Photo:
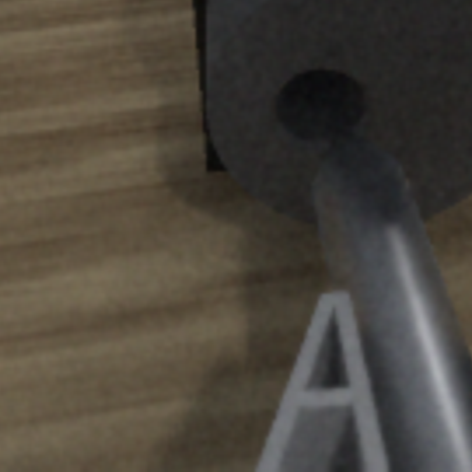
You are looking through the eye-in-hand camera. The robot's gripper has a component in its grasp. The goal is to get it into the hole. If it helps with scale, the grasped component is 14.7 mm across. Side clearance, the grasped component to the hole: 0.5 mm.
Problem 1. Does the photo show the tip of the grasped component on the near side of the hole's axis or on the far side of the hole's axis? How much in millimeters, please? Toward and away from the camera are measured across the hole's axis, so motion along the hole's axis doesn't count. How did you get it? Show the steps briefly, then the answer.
Tip at [347, 146], hole at [321, 111]
Gap along the axis ≈ 9.1 mm
Pushed straight in, it lands at [338, 101]
Its miss has a component of 7.5 px to the near side
Scale that way ≈ 4.67 px/mm
Offset = 7.5 / 4.67 = 1.6 mm
Answer: 1.6 mm to the near side
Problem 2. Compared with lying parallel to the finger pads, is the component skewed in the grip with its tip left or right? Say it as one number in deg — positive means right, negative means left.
-4
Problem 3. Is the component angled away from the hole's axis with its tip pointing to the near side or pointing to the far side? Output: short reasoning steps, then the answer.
If it were straight, the component would be seen about 48° from end-on
It's seen about 42° from end-on
Its rear end leans 48 - 42 = 6° to the near side, so its tip points to the far side
Answer: far side
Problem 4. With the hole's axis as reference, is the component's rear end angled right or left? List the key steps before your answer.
Tip at [347, 146]
30 mm back along its center line: [398, 323]
If it were straight, that would be at [383, 347]
The difference has a component of 18.4 px right
At about 7.85 px/mm, that's 18.4 / 7.85 = 2.3 mm
Its rear end leans asin(2.3 / 30) = 4° that way, so its tip points left
Answer: right
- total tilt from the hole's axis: 8°
